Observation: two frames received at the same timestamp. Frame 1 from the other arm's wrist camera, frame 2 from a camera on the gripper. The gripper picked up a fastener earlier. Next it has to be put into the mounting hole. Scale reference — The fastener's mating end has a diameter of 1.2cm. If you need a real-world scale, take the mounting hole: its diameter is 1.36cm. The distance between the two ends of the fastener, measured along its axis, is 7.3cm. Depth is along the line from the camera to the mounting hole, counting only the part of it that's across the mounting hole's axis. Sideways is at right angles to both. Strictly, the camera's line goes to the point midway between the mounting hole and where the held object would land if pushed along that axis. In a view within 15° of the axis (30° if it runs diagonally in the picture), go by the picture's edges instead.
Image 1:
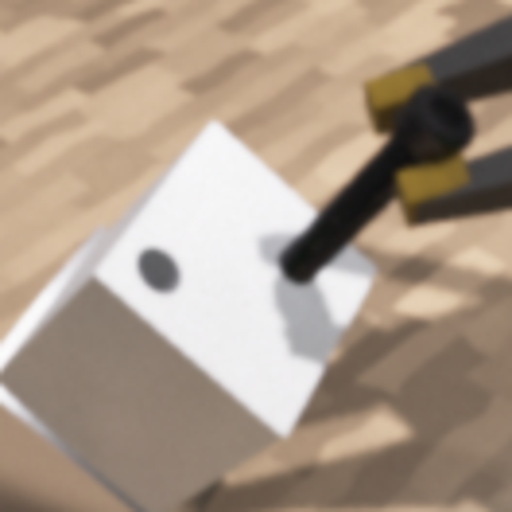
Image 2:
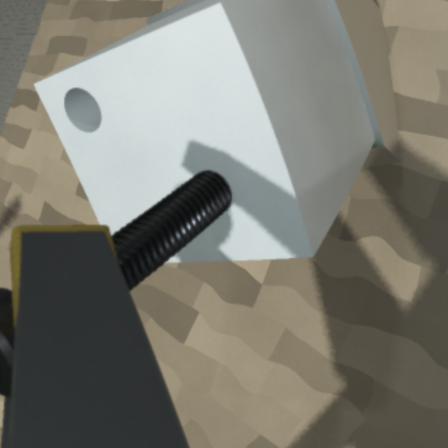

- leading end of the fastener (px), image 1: (295, 267)
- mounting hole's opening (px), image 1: (159, 270)
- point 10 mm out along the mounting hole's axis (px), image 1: (178, 252)
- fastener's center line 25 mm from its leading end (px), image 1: (343, 219)
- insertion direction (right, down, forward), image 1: [-0.55, 0.50, 0.67]
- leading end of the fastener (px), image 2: (212, 191)
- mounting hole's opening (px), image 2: (82, 110)
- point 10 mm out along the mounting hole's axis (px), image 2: (59, 124)
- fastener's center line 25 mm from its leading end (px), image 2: (154, 237)
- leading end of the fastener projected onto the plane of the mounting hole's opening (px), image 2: (213, 190)
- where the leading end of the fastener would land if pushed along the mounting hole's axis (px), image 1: (294, 268)
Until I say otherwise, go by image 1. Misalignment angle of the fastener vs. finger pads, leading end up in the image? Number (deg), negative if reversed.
-3.0
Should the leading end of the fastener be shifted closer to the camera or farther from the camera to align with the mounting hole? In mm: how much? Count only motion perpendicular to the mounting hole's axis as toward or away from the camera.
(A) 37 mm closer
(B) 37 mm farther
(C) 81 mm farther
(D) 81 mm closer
A
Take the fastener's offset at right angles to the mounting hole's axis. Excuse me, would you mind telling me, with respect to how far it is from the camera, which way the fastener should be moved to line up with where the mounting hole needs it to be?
Nearer the camera
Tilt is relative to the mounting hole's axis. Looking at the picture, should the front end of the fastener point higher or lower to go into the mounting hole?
higher
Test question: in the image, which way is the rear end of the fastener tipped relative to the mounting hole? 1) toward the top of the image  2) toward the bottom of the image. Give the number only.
1
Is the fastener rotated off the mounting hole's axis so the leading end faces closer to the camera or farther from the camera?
farther
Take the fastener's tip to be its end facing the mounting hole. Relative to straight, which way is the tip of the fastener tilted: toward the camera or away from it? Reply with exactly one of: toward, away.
away
